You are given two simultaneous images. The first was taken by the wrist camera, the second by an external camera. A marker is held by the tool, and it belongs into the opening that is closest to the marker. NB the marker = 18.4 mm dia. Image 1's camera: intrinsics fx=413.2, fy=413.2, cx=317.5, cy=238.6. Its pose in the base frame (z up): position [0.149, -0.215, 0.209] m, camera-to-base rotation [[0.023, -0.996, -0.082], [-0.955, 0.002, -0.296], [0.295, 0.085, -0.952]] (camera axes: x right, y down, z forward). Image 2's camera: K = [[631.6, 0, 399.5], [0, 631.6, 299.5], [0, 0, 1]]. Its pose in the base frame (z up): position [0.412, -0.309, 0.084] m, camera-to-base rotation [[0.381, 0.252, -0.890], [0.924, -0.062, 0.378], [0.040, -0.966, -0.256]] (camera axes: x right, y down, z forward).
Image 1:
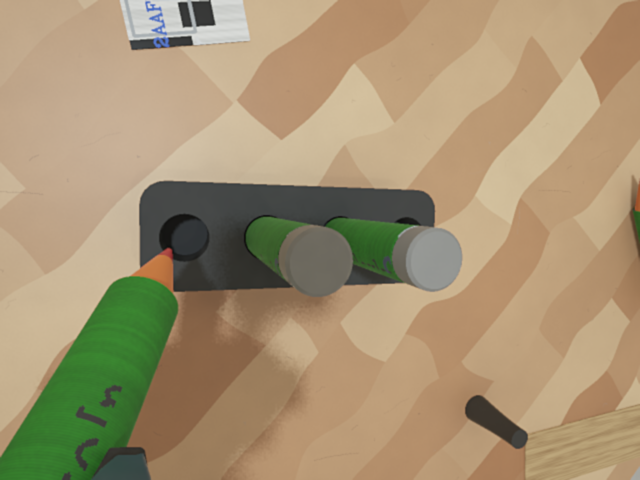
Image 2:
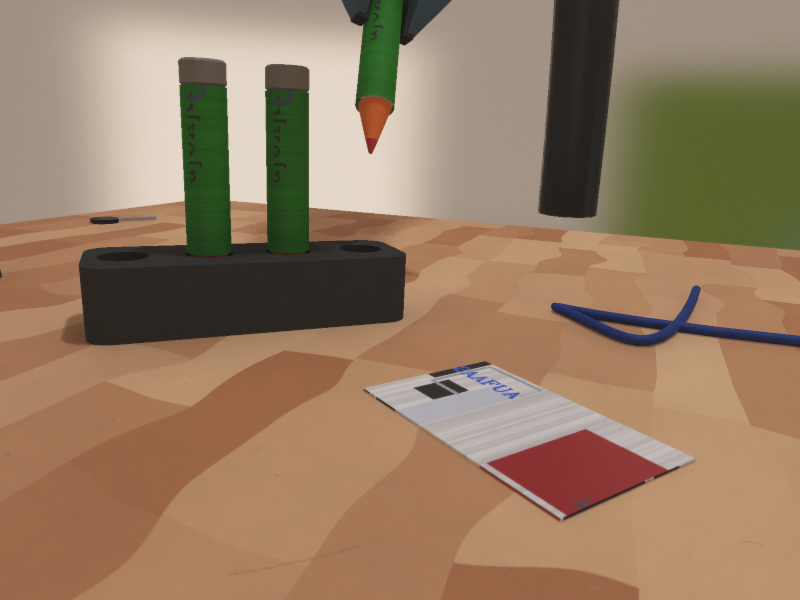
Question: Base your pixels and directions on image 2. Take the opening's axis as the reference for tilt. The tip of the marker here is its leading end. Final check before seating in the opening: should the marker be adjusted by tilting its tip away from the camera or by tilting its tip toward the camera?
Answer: It should be adjusted by tilting its tip 31° away from the camera.
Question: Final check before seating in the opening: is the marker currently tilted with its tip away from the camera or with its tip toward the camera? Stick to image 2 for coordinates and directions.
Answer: It is tilted with its tip 31° toward the camera.
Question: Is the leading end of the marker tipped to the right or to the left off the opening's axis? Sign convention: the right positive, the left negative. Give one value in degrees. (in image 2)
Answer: -3
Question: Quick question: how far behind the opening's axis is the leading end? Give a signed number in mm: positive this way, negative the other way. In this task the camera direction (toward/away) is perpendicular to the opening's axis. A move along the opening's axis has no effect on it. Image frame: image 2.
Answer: +1.8
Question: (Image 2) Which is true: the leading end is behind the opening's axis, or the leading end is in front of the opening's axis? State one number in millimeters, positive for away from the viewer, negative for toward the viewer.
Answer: +1.8
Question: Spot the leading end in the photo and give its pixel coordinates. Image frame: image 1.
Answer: (169, 250)
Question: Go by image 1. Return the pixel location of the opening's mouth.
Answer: (184, 237)
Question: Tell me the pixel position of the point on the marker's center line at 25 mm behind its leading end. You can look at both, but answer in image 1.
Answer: (141, 305)
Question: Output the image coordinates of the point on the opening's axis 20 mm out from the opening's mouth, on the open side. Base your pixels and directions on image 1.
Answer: (184, 242)
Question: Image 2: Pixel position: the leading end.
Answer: (370, 153)
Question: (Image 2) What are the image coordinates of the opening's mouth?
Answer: (360, 248)
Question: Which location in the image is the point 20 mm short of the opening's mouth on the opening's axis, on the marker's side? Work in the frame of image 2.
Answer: (361, 205)
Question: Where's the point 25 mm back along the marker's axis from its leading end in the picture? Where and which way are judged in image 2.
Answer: (374, 105)
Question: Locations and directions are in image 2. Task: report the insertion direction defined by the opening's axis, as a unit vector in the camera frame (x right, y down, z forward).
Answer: [-0.04, 0.97, 0.26]
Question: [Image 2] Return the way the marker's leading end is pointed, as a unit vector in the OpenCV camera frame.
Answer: [-0.07, 0.96, -0.29]
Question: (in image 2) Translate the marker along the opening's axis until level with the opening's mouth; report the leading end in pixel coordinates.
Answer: (367, 248)
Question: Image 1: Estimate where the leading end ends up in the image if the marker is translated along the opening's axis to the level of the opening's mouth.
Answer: (174, 238)
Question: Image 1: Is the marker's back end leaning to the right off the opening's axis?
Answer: no
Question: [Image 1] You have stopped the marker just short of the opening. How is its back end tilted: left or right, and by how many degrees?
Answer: Left, 14°
